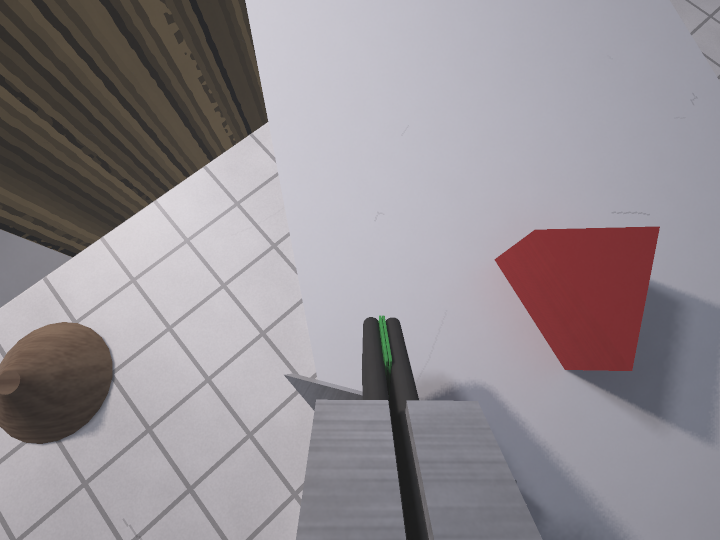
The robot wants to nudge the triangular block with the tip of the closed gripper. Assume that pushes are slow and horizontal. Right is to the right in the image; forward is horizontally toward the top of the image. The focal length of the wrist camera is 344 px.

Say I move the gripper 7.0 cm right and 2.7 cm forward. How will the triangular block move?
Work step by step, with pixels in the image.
The push goes from [380, 345] to [571, 270].
In the image, it goes mostly right.
The center of mass is at [575, 284]. Projected to the push's height, it's at [584, 280].
The push's line passes above the center of mass.
Pushing right, above the center of mass, turns it clockwise.
Answer: It slides, and turns clockwise by about 30° (seen from above).

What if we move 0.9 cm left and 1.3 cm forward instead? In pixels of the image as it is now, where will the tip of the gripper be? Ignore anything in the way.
[353, 306]
